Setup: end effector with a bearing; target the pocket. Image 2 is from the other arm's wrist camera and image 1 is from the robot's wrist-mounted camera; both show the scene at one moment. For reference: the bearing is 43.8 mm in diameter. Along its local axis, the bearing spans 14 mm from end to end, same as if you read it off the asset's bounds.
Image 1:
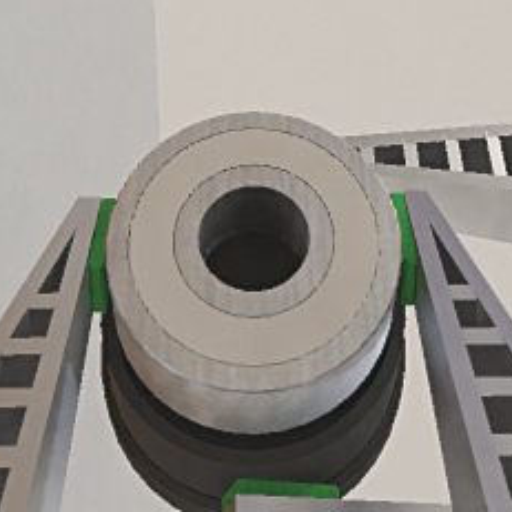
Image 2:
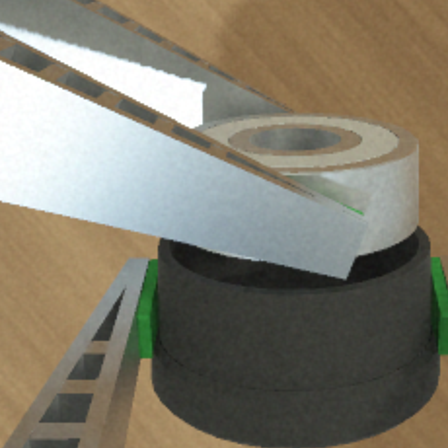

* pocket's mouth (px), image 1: (253, 296)
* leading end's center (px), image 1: (253, 281)
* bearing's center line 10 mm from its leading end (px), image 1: (253, 249)
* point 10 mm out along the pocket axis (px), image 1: (253, 265)
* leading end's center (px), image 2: (295, 215)
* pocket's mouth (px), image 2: (294, 239)
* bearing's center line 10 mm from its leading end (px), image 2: (295, 160)
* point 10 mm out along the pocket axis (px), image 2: (293, 184)
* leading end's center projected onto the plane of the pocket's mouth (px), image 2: (295, 239)
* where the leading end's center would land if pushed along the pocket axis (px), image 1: (253, 294)
